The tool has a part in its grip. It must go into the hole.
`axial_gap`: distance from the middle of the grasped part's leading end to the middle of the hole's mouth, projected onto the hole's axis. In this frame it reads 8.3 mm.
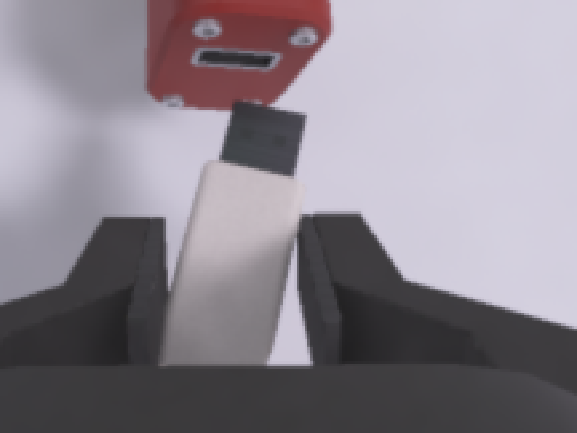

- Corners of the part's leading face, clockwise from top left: [234, 98], [307, 113], [304, 125], [234, 110]
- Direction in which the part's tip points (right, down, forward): [0.25, -0.87, 0.42]
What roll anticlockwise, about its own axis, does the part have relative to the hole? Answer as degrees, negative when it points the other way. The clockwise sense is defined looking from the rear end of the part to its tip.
14
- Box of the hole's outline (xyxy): [196, 49, 276, 68]
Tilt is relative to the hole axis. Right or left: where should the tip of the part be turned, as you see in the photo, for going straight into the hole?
left
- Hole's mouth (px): [236, 59]
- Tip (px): [269, 112]
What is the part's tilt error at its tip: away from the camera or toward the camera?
The tip is off by 5° away from the camera.
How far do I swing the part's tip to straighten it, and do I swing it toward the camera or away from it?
5°, toward the camera
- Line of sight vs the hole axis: 65°
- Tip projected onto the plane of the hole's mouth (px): [267, 66]
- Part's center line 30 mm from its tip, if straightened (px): [279, 299]
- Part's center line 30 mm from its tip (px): [227, 290]
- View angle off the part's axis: 64°
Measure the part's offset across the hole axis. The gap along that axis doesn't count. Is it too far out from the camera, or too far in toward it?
Too far out from the camera, 3.5 mm.
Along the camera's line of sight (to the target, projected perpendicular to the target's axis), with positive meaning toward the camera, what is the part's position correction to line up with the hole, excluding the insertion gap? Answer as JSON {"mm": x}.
{"mm": 3.5}
